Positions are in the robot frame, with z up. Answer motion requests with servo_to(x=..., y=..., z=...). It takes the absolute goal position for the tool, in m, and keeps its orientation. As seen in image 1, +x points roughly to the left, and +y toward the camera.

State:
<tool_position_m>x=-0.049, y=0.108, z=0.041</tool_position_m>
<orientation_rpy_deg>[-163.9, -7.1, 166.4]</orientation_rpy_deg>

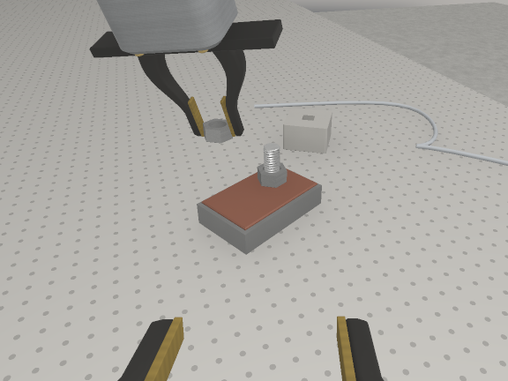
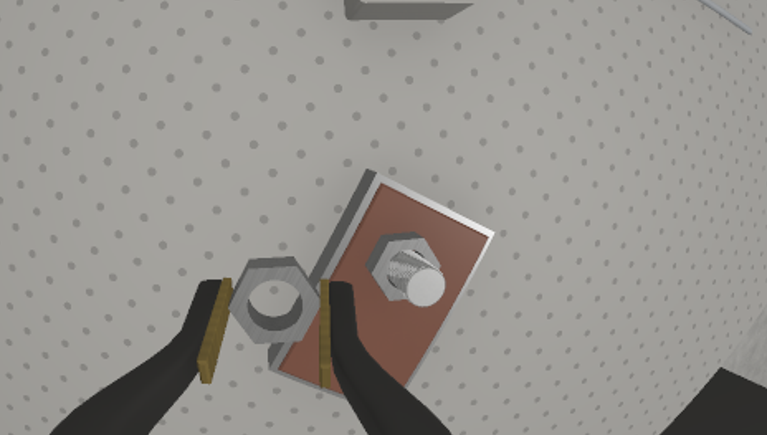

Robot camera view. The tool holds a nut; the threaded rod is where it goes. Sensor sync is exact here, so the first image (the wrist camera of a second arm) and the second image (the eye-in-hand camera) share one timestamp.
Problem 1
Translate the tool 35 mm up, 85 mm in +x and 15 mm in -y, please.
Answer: servo_to(x=0.036, y=0.093, z=0.076)
